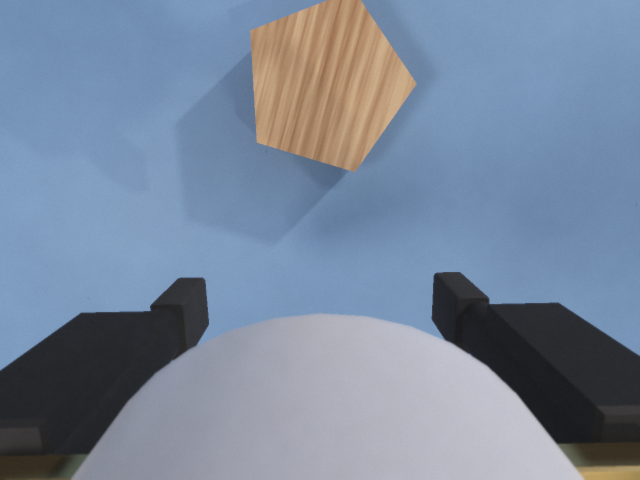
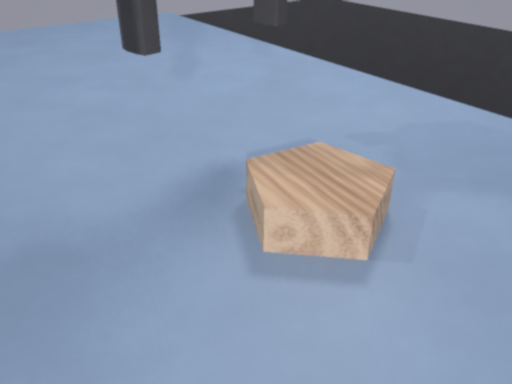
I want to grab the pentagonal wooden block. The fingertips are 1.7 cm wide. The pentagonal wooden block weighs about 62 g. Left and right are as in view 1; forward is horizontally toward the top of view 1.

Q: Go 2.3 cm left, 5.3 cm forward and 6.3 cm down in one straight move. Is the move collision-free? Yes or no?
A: No
